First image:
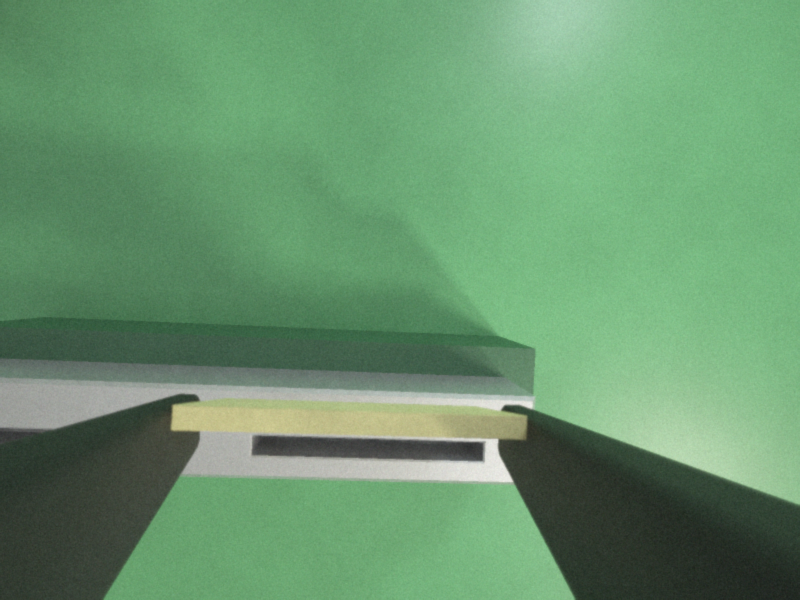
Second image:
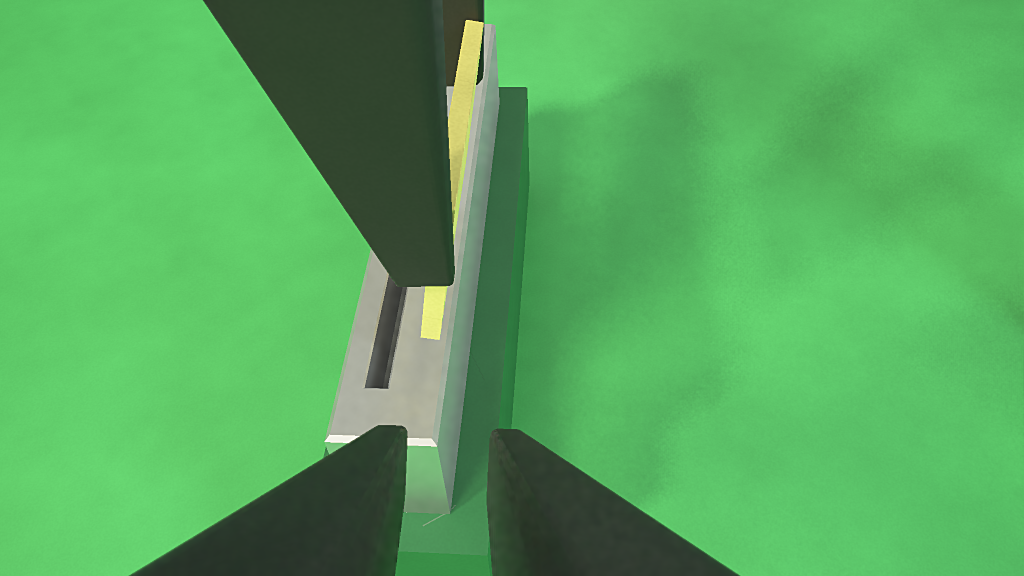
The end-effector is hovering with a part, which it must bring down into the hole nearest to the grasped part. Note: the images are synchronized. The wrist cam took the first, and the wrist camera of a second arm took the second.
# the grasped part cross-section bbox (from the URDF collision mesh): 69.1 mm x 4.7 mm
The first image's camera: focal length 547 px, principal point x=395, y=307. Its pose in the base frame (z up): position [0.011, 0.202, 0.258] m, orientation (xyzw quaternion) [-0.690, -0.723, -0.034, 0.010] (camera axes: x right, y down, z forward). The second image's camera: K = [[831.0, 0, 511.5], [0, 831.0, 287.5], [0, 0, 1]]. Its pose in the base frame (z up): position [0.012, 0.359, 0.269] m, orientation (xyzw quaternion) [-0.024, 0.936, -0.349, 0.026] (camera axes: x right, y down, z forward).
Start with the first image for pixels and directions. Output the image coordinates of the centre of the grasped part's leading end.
x=352, y=410

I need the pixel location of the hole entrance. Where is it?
x=369, y=449

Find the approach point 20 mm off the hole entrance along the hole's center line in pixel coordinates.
x=370, y=471

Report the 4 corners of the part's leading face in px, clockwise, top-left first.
x=226, y=397, x=475, y=405, x=474, y=422, x=224, y=415

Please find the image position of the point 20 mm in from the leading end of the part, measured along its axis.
x=352, y=414

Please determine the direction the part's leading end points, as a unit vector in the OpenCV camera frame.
[-0.08, 0.13, 0.99]

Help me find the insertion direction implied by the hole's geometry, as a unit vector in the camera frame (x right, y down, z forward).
[-0.06, -0.04, 1.00]

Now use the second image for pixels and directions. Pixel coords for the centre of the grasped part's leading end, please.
x=446, y=237

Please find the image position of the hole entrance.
x=396, y=283

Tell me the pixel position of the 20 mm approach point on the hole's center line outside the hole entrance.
x=386, y=233

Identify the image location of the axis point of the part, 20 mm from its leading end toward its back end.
x=452, y=185

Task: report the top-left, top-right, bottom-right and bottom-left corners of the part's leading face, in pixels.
x=451, y=153, x=466, y=155, x=439, y=340, x=420, y=337

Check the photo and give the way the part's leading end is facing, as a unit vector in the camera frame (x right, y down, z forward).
[-0.14, 0.63, 0.76]

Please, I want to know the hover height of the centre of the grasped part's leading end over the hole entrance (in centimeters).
1.34

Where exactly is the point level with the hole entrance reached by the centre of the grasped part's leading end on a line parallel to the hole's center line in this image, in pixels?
x=450, y=270

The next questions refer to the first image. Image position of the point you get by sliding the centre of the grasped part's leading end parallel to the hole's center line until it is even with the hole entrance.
x=353, y=400

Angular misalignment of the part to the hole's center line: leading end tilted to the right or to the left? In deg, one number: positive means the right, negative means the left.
-1

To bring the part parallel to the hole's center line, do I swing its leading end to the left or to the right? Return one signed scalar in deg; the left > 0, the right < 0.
-1

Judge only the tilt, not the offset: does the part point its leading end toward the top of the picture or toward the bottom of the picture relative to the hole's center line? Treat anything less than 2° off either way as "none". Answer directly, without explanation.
Down

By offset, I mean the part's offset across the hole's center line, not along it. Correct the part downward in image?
Yes

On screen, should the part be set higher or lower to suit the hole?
lower

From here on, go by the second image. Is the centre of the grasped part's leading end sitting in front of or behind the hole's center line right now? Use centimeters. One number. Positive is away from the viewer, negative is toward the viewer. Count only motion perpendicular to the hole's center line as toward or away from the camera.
+0.16
